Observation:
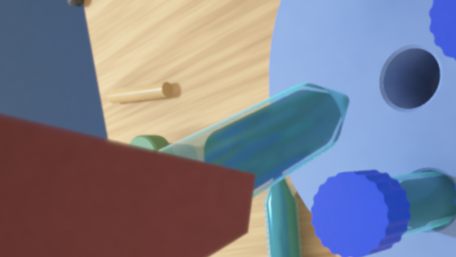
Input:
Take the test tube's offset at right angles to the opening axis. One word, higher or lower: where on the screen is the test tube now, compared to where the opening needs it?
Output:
lower

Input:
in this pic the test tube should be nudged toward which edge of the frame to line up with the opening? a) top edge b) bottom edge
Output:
a

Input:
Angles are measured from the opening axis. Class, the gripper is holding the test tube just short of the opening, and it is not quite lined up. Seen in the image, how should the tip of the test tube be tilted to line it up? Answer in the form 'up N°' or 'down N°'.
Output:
down 18°
